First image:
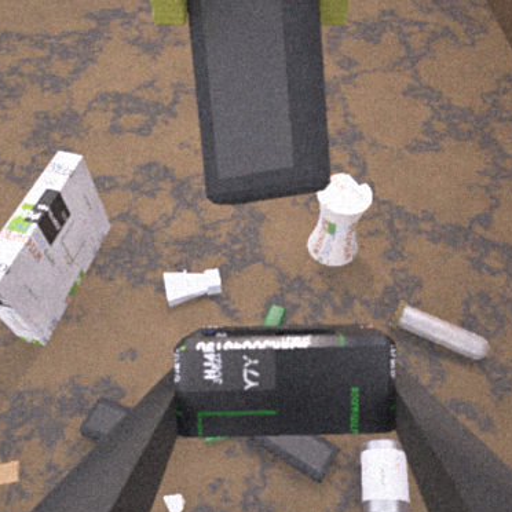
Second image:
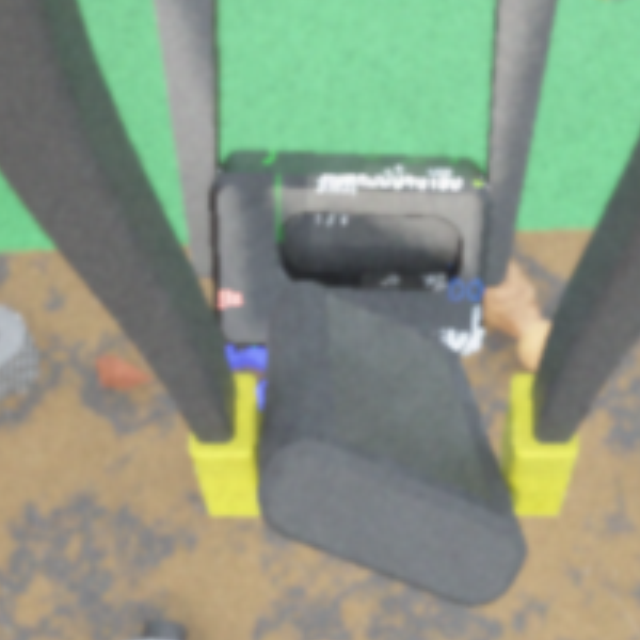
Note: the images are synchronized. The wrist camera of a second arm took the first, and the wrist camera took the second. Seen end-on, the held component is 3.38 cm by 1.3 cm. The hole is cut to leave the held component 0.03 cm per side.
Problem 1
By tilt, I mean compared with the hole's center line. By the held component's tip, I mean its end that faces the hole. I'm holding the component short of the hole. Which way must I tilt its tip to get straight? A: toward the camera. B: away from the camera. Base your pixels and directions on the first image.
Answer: A
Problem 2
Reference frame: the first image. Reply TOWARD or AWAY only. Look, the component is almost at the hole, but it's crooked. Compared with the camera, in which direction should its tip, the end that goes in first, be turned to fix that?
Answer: TOWARD
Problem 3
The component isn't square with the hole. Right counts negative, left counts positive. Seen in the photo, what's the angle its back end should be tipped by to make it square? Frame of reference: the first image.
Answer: -4°
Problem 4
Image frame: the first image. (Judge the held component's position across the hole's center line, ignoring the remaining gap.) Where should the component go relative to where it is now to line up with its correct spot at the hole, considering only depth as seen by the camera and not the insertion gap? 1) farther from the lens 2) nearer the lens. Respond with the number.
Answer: 2
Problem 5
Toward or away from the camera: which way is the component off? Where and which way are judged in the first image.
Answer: Away from the camera
